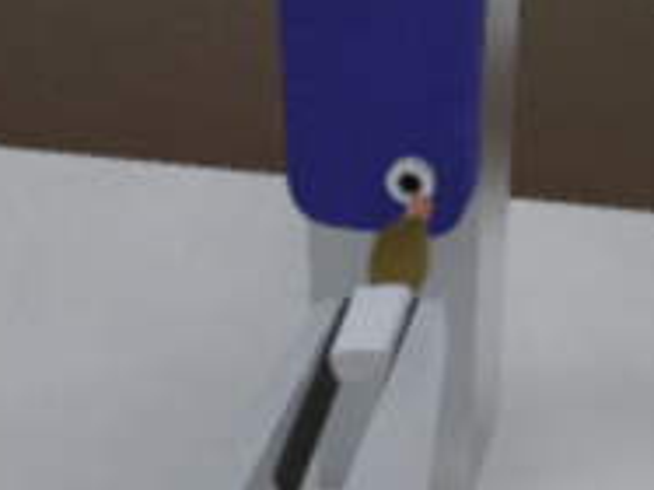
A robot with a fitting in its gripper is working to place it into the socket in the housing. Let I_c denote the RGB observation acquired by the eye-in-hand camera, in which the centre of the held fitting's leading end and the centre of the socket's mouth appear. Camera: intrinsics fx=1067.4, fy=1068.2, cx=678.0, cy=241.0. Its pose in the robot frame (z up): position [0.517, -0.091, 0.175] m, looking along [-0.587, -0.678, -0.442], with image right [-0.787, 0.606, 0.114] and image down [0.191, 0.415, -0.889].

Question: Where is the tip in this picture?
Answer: x=421, y=203
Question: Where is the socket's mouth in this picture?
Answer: x=409, y=183
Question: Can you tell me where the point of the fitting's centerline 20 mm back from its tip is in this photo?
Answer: x=397, y=268
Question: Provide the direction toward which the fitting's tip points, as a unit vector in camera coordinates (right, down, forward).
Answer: [0.01, -0.58, 0.81]
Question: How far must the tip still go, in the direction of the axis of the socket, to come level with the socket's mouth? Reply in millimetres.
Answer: 6.0 mm
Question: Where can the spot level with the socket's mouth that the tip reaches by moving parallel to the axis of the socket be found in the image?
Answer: x=428, y=190
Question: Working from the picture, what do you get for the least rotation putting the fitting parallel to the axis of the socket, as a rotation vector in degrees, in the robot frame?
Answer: [7, -6, -3]
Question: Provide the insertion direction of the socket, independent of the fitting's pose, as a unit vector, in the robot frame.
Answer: [-0.63, -0.77, 0.00]
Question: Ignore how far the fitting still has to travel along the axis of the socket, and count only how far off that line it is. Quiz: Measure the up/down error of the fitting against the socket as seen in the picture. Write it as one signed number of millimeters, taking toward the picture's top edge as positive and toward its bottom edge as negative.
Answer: -1.3 mm
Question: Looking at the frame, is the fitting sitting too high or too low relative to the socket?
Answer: Too low
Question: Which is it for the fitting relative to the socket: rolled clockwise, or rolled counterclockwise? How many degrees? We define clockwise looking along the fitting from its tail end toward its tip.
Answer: Can't tell exactly from this view: probably between 1° clockwise and 35° counterclockwise. I'd look again from closer, or from another side.
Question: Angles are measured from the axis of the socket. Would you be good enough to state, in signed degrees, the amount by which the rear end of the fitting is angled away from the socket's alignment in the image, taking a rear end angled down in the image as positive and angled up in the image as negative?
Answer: +9°
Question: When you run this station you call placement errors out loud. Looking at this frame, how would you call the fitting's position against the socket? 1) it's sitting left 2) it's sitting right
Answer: 2
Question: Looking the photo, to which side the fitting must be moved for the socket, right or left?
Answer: Left
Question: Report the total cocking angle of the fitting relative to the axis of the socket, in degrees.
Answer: 10
